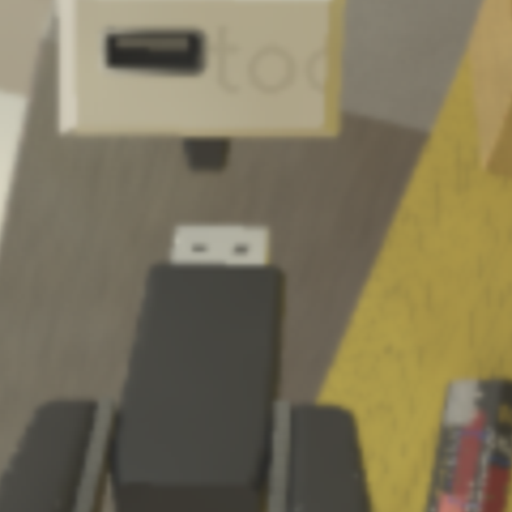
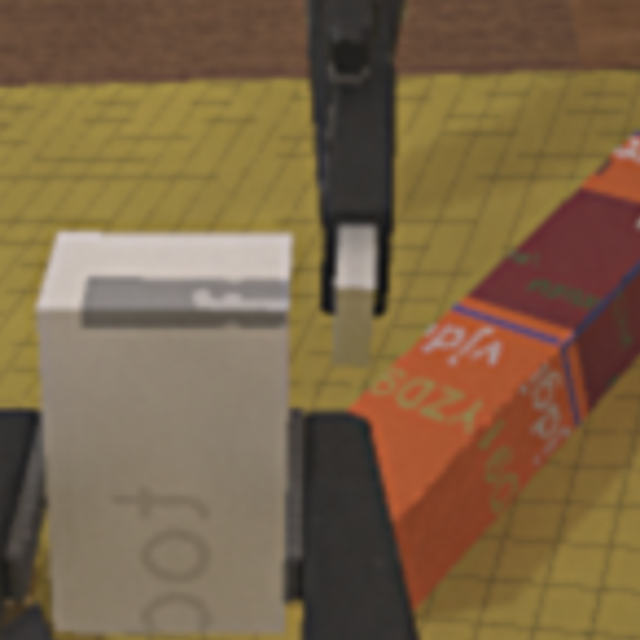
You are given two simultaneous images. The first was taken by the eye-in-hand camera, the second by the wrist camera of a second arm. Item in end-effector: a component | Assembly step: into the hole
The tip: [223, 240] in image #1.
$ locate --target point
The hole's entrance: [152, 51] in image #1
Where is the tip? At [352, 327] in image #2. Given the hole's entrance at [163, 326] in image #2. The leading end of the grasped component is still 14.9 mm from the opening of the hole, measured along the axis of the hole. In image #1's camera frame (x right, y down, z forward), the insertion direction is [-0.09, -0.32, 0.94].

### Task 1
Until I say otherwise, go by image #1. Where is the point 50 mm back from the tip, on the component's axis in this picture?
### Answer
[188, 495]

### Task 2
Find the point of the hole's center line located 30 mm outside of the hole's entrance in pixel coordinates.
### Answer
[145, 146]

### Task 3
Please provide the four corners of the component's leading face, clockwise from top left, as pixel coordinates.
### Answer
[177, 224], [269, 226], [269, 256], [178, 254]

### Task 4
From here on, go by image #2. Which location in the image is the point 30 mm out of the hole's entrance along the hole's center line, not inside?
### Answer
[185, 186]

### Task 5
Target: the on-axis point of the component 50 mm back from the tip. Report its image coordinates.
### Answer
[364, 104]

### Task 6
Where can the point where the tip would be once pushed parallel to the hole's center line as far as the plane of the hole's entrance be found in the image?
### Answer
[355, 406]

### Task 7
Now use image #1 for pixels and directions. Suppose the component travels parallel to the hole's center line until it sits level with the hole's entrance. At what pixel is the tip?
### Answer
[222, 189]

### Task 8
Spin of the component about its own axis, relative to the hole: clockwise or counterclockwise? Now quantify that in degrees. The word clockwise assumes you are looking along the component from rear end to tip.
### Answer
counterclockwise, 2 degrees

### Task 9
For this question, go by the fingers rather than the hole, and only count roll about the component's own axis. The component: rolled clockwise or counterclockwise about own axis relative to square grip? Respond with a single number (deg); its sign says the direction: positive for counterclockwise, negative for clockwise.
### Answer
0

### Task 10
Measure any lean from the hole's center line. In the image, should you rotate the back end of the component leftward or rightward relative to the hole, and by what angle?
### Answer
Rightward, 5°

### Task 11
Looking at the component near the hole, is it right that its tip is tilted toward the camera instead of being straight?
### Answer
Yes

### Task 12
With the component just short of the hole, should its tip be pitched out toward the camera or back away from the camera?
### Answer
Back away from the camera

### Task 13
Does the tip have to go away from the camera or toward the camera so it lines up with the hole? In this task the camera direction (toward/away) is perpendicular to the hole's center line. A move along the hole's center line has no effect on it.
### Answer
toward

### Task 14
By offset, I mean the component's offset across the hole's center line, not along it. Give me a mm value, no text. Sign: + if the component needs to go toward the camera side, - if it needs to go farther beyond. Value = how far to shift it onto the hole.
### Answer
20.6

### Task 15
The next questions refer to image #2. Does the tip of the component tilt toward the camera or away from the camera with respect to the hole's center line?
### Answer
away

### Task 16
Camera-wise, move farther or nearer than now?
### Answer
Nearer

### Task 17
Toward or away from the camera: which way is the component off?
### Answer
Away from the camera
